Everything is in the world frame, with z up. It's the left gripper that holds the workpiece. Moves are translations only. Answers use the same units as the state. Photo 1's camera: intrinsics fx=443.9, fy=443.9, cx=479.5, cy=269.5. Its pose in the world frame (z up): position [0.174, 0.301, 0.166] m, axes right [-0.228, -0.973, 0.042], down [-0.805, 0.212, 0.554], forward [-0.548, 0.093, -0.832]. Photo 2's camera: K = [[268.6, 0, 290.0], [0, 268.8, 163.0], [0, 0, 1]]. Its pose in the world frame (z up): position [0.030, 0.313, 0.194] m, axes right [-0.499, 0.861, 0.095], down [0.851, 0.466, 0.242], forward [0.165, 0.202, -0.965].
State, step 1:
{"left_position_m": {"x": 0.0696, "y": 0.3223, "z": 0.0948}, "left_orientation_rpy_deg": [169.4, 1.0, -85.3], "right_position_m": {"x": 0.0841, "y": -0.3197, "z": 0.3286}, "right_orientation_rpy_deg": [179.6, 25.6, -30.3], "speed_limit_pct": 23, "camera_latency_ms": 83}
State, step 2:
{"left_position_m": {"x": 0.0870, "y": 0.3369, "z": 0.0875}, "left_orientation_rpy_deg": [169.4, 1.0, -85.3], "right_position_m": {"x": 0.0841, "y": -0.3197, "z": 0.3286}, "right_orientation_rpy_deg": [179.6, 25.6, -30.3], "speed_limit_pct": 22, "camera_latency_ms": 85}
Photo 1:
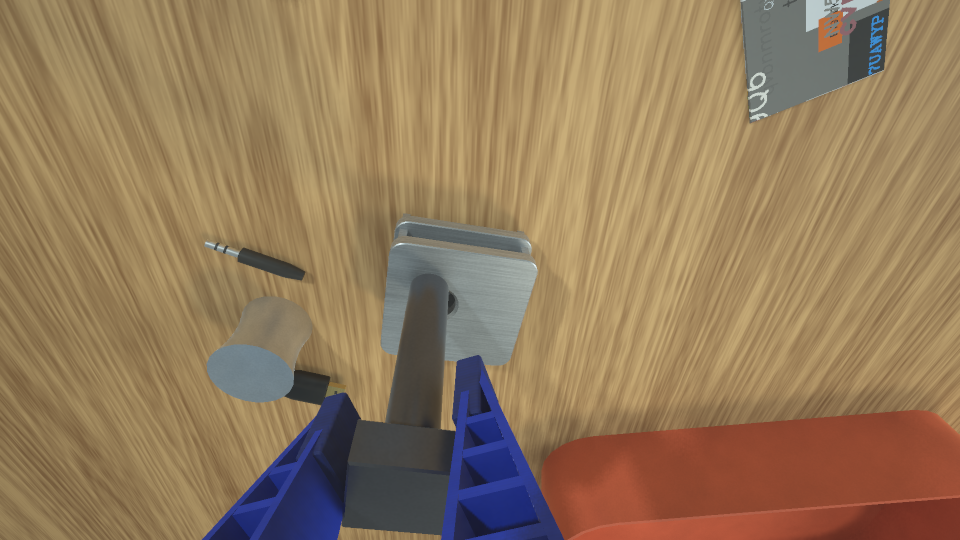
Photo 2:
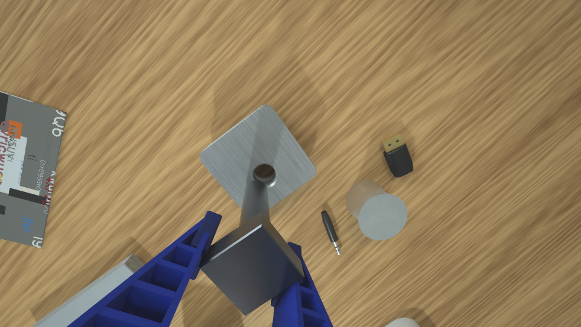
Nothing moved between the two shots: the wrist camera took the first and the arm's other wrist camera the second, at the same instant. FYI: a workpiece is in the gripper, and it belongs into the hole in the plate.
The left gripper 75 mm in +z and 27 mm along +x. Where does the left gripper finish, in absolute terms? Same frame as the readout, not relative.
{"x": 0.1140, "y": 0.3369, "z": 0.1625}
